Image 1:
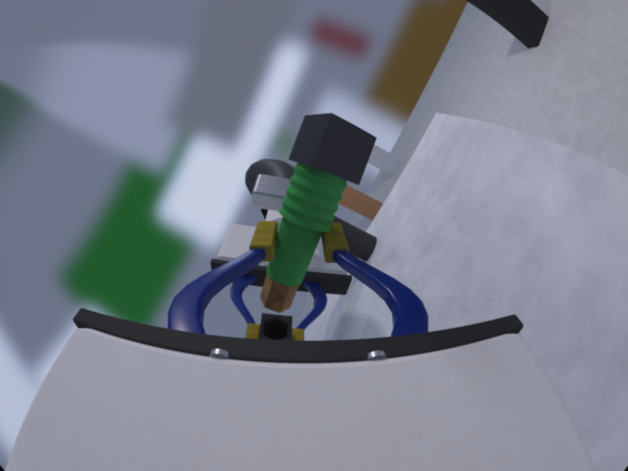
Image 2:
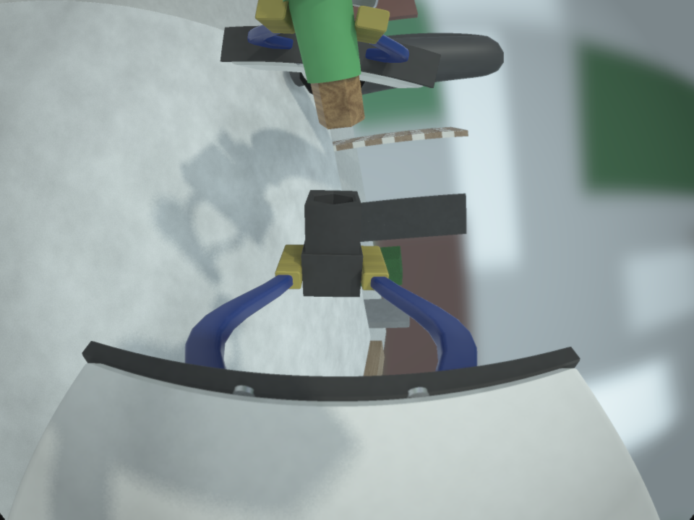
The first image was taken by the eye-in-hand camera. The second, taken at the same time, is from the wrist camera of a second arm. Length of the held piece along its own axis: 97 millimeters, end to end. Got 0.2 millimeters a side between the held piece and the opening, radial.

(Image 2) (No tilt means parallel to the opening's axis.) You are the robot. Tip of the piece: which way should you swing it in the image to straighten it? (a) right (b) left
b
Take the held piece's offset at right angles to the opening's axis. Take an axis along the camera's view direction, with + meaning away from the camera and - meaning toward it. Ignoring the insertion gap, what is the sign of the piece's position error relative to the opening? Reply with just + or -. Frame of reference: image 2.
+
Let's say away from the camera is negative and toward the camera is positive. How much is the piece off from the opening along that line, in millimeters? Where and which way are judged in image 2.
-2.3 mm
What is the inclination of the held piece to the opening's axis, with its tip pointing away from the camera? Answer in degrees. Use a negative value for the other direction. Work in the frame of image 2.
18.8
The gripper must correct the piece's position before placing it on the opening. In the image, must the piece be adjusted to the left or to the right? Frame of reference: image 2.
To the left
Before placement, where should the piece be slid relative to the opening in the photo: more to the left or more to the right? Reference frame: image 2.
It should be slid more to the left.
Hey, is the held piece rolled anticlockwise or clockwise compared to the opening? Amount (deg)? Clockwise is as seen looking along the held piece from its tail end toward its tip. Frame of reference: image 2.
20.9° anticlockwise
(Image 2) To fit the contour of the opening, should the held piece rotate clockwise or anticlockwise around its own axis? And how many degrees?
20.9° clockwise
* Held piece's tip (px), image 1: (274, 303)
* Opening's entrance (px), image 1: (275, 329)
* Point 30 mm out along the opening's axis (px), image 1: (279, 300)
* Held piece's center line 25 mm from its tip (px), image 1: (288, 264)
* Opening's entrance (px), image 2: (333, 197)
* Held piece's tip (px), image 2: (341, 121)
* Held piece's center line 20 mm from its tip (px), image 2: (333, 72)
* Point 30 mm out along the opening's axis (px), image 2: (335, 121)
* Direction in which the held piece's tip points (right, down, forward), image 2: [0.14, 0.68, 0.71]
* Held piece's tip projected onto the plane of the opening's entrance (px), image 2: (339, 195)
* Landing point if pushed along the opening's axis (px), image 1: (272, 331)
